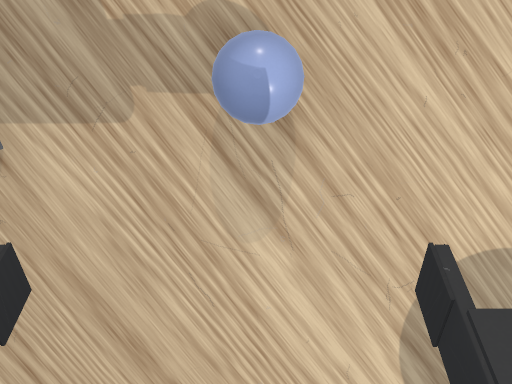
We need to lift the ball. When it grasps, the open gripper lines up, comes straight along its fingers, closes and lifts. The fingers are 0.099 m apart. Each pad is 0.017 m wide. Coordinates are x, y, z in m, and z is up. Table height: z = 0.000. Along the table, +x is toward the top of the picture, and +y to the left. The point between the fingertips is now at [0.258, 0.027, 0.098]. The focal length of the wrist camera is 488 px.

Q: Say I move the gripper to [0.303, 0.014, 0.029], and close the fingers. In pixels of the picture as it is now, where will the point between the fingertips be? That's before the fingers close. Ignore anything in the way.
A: [268, 97]

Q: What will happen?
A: It slips out of the fingers as they lift.

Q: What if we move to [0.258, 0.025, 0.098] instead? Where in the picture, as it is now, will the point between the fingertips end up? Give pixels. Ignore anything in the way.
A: [228, 266]

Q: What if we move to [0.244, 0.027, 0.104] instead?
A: [219, 331]
